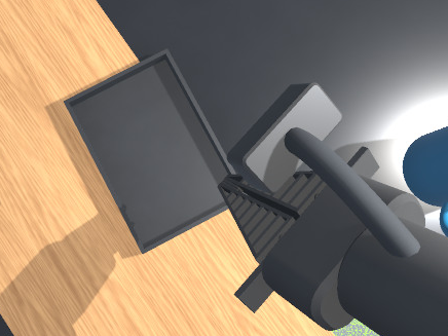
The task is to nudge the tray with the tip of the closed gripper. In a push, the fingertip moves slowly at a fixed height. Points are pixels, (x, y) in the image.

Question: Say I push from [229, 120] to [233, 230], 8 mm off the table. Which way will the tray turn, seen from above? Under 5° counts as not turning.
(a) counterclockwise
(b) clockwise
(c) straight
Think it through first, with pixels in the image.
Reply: In the image, it goes mostly down.
The center of mass is at [155, 151].
The push's line passes right of the center of mass.
Pushing down, right of the center of mass, turns it clockwise.
Answer: b
